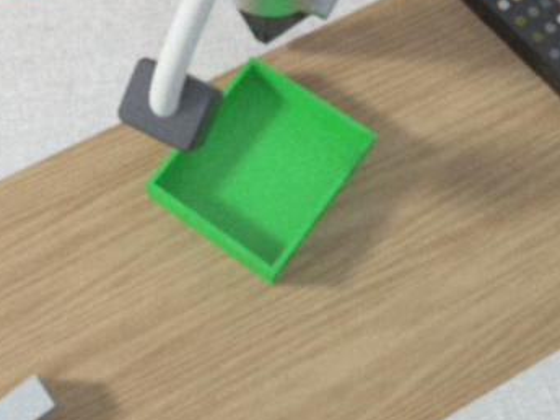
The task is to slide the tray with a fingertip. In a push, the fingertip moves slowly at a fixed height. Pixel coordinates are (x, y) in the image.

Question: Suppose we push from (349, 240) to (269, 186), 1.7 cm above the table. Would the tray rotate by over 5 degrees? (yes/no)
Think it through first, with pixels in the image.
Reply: In the image, it goes mostly left.
The center of mass is at (260, 169). Projected to the push's height, it's at (261, 163).
The push's line passes below the center of mass.
Pushing left, below the center of mass, turns it clockwise.
Answer: yes
